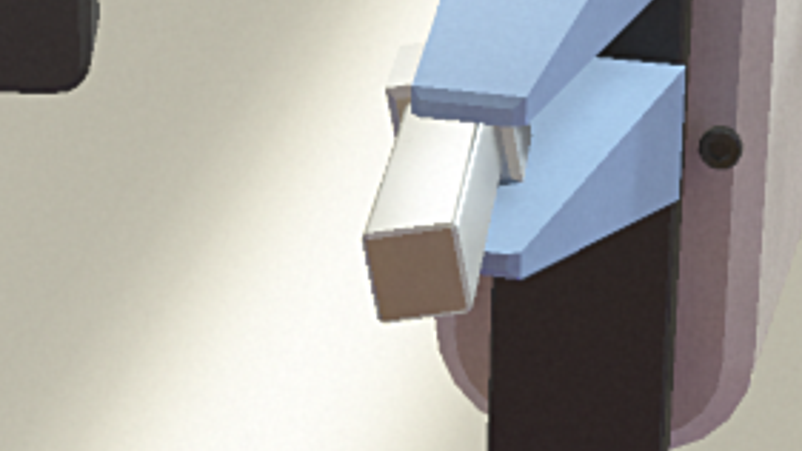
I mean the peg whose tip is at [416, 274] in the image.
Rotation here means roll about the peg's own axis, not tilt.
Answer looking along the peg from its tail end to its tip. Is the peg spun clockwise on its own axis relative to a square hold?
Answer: Yes
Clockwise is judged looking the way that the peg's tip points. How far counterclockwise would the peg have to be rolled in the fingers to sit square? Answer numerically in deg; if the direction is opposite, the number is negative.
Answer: 12
